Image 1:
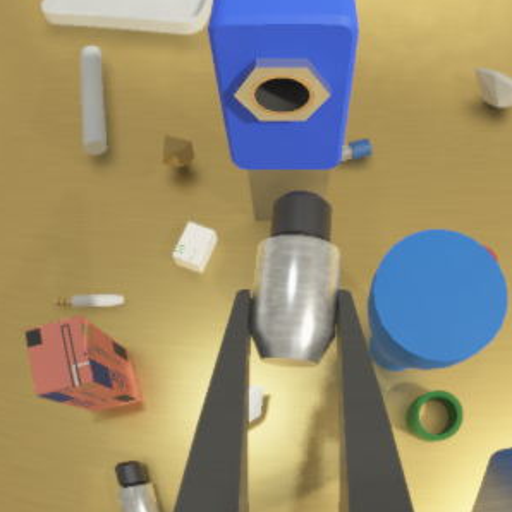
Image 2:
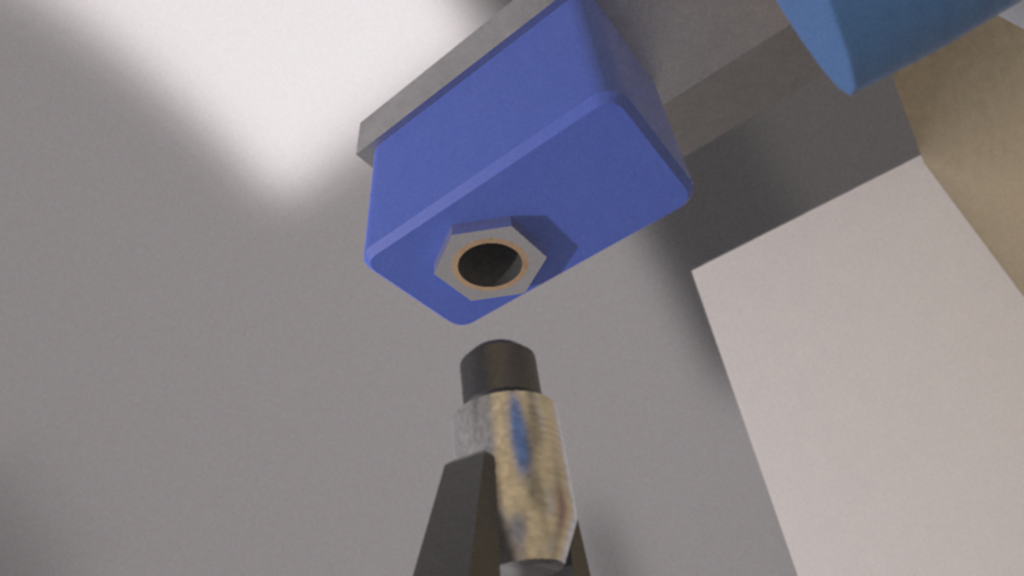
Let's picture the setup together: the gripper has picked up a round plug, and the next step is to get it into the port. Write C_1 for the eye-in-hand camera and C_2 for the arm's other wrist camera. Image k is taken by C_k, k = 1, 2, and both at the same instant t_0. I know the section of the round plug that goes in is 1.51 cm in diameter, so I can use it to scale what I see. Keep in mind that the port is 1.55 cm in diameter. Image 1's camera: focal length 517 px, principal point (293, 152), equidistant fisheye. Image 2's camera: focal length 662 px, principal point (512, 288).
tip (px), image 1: (303, 200)
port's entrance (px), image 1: (282, 95)
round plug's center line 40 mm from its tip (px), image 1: (289, 356)
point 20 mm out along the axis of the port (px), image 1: (281, 155)
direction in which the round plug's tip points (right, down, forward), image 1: [0.08, -0.84, 0.53]
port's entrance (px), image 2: (490, 265)
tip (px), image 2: (496, 353)
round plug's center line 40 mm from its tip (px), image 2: (523, 561)
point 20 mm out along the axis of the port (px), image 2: (494, 332)
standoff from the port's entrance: 30.7 mm
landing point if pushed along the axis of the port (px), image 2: (489, 244)
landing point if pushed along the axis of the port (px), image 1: (302, 105)
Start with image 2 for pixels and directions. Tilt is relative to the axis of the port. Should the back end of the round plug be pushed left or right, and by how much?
Left, 3°
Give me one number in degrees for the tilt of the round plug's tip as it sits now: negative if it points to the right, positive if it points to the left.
+3°
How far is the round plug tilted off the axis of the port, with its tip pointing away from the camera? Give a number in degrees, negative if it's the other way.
-4
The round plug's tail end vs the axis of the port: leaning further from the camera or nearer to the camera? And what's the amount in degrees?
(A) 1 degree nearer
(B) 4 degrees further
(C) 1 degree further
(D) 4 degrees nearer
B
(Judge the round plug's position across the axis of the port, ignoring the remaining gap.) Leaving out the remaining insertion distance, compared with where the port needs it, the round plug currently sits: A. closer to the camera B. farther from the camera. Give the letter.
A
